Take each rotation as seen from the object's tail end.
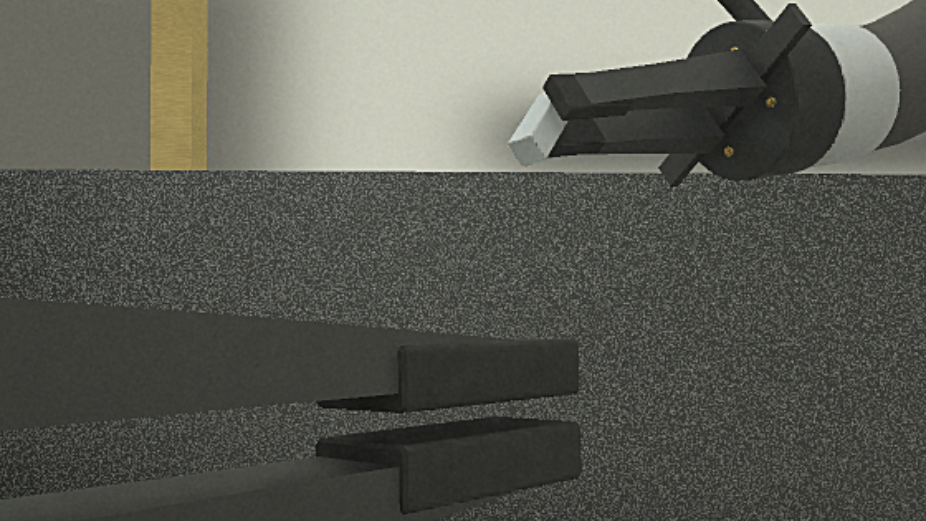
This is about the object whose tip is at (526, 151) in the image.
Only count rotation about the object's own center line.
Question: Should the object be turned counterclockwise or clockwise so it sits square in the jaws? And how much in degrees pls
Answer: 32° clockwise
